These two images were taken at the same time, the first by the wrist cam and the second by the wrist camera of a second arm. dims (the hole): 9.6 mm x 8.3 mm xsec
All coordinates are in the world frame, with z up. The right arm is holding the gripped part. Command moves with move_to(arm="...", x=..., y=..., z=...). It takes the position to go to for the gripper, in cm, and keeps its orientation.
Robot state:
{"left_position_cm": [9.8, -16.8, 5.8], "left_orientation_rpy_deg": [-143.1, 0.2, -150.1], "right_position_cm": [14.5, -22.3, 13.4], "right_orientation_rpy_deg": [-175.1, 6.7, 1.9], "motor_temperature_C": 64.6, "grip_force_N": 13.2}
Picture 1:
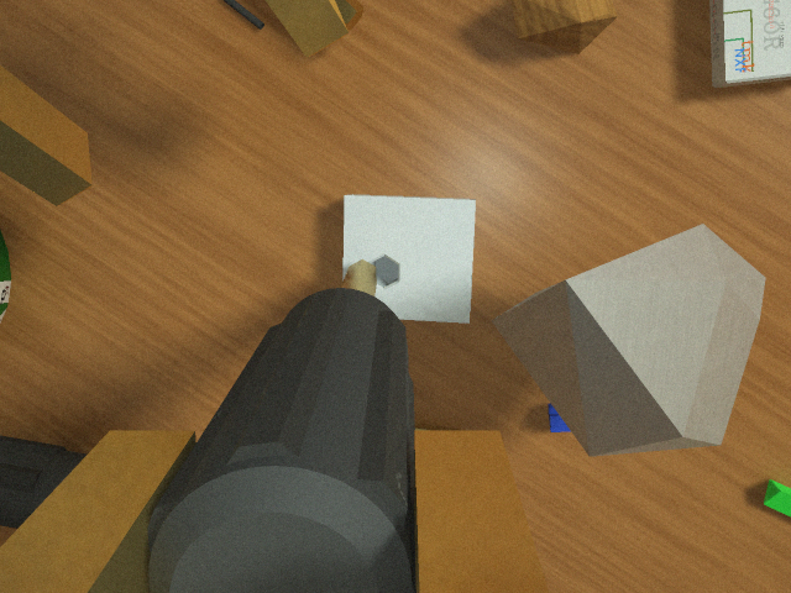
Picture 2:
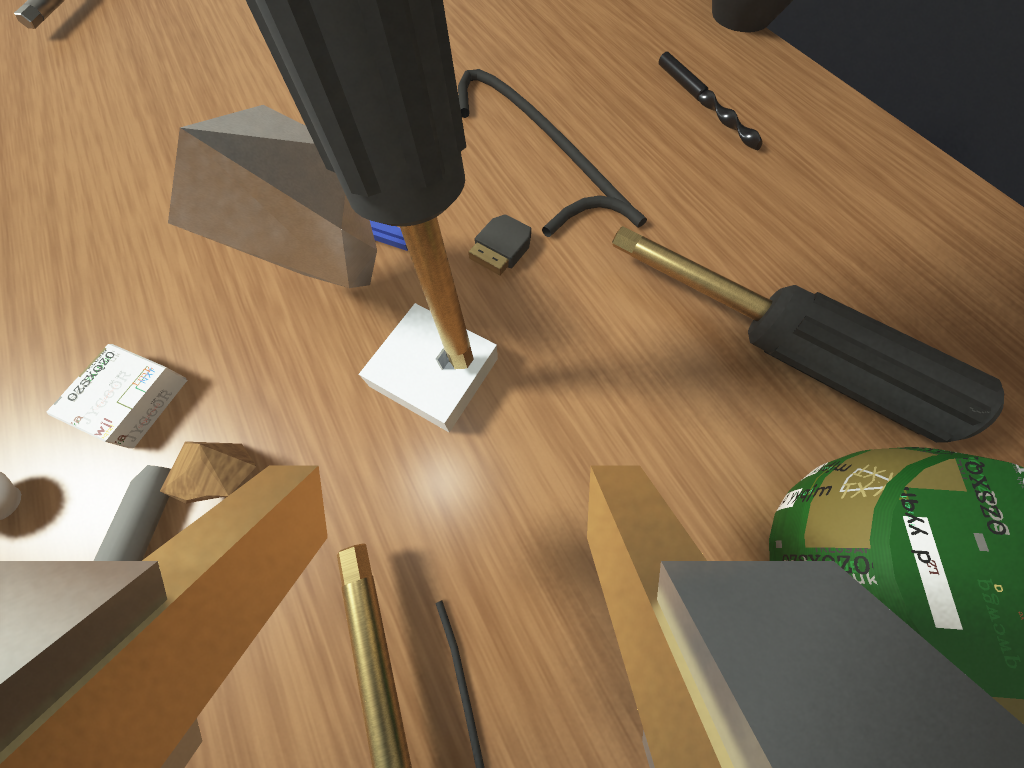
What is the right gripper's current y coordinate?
-22.3 cm
